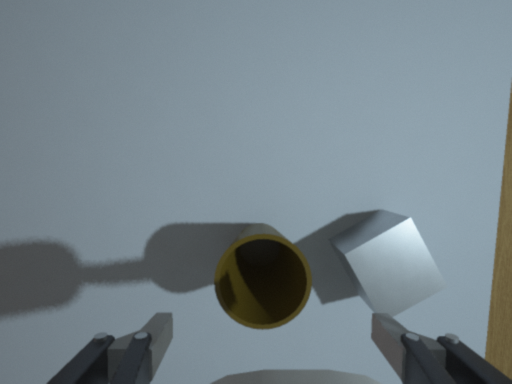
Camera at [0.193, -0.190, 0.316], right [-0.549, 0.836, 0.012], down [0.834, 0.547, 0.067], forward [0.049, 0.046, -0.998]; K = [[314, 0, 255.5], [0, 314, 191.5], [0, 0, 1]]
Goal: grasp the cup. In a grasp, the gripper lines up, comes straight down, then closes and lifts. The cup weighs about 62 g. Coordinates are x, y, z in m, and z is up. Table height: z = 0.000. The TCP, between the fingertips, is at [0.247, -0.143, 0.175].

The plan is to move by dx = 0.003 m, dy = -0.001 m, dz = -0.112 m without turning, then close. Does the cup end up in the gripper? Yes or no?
Yes

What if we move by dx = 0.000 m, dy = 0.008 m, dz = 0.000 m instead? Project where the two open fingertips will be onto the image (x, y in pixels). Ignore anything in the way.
[187, 334] and [385, 335]

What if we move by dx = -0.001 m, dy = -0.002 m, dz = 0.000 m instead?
[171, 321] and [369, 321]

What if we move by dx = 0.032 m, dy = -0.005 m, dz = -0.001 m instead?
[128, 374] and [324, 374]

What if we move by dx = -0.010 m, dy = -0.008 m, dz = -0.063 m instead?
[194, 259] and [334, 260]
